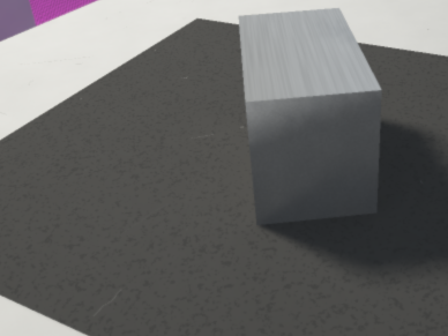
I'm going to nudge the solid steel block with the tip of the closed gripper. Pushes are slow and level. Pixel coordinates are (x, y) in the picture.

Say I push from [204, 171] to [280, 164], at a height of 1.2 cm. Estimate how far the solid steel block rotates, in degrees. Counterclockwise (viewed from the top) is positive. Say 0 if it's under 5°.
26

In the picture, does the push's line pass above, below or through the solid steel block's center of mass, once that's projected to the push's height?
Below it

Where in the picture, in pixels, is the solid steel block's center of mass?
[301, 106]
